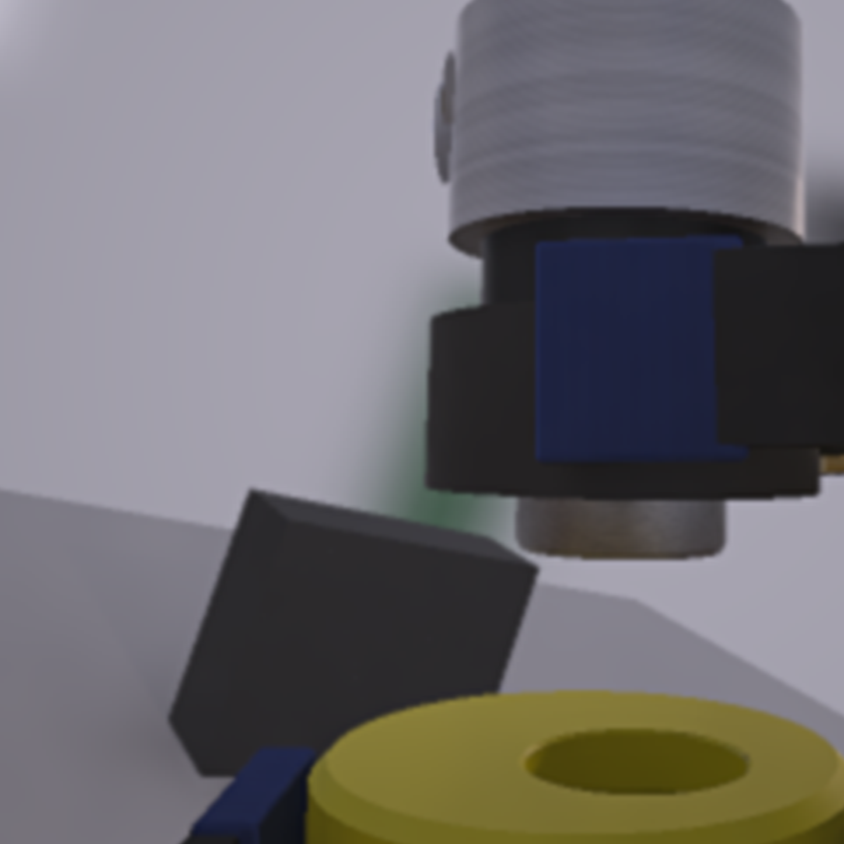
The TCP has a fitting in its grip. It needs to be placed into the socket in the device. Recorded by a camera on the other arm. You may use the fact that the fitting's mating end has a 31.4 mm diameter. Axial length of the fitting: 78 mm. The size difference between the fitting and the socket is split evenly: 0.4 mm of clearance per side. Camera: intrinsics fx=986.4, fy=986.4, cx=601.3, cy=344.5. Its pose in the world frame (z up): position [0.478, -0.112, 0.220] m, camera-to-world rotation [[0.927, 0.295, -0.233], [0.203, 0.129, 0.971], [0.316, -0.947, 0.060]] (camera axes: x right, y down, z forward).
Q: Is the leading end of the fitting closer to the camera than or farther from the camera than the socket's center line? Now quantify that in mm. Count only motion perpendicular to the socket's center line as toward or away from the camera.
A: 0.1 mm farther
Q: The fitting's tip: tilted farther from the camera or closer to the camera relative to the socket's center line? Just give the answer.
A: farther
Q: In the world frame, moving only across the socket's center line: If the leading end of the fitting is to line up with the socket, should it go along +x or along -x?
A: +x
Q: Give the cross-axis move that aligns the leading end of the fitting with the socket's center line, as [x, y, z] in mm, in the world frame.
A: [2.1, 0.3, 0.7]
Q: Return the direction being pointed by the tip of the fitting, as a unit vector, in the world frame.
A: [0.30, 0.03, -0.95]
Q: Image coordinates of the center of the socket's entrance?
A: (635, 758)
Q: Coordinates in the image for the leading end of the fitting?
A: (620, 548)
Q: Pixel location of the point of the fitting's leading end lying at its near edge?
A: (619, 560)
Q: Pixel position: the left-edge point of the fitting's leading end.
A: (520, 546)
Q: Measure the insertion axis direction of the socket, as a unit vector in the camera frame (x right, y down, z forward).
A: [-0.01, 0.99, -0.13]
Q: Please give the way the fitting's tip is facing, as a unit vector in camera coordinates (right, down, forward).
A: [-0.02, 1.00, -0.10]
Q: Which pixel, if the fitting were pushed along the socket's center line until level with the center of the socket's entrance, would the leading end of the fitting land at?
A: (619, 757)
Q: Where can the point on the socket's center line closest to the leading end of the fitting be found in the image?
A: (635, 548)
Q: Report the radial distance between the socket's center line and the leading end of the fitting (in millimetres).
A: 2.3
